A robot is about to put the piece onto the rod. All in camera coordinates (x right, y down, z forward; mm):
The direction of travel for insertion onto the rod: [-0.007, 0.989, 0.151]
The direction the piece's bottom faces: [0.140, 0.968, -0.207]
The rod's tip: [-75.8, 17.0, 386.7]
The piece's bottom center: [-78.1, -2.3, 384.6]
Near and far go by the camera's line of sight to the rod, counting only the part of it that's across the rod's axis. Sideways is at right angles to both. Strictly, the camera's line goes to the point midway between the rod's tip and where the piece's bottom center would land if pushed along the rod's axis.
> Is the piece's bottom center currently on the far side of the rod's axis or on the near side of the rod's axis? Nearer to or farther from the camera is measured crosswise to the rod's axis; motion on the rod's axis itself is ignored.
far side
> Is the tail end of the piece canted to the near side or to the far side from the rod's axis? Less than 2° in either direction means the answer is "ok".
far side
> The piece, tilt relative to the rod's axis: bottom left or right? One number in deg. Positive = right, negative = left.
4
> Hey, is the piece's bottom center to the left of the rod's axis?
yes
